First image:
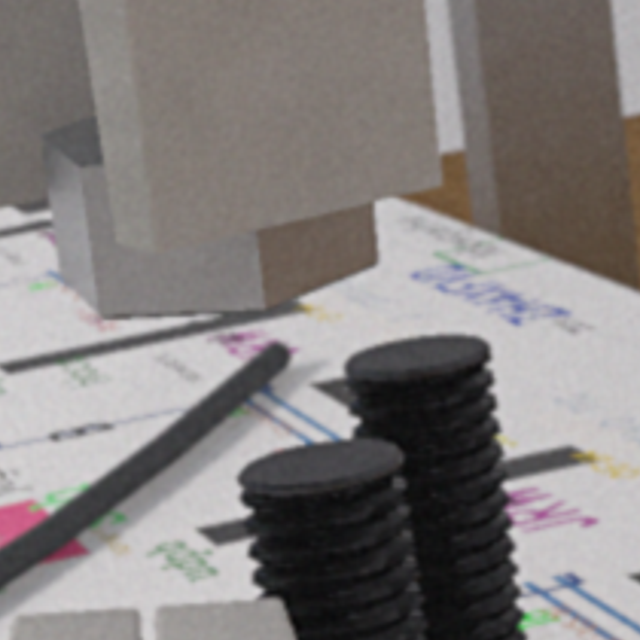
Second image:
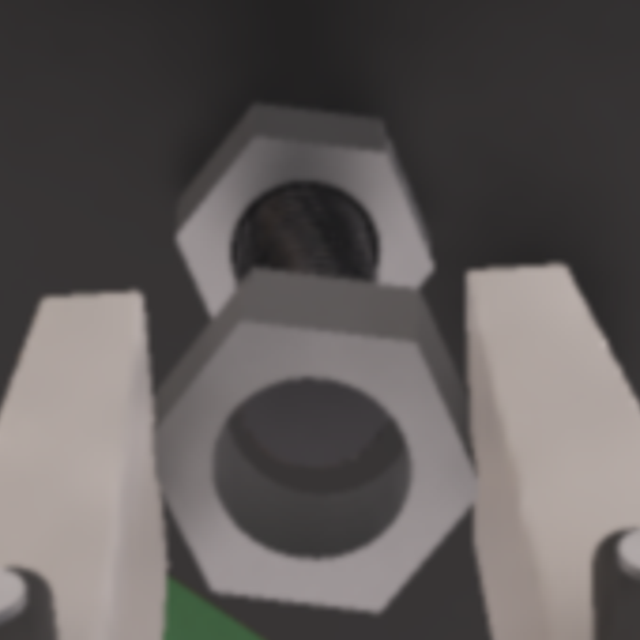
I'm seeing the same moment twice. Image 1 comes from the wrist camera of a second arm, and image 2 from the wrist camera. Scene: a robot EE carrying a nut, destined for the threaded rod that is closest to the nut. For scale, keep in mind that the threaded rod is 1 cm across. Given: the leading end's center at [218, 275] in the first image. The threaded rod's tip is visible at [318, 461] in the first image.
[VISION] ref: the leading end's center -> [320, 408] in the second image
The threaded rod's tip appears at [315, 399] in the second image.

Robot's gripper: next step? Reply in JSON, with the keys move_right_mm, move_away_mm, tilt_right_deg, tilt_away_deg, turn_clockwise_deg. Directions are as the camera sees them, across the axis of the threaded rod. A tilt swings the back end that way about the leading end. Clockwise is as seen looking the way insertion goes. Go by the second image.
{"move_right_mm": -0.3, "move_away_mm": 4.4, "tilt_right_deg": 5, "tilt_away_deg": 0, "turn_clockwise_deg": 0}
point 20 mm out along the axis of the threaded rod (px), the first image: [269, 111]
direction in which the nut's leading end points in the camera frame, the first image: [0.12, 0.90, 0.43]
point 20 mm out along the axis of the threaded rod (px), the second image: [324, 541]
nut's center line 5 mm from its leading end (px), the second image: [315, 443]
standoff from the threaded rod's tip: 11.8 mm
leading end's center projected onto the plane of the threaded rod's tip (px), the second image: [314, 332]
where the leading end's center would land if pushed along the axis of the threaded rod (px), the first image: [248, 478]
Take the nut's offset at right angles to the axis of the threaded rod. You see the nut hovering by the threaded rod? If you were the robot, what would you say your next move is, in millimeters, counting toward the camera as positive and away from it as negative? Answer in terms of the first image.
-1.6 mm
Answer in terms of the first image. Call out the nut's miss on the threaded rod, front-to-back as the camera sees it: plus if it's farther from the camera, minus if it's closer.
-1.6 mm
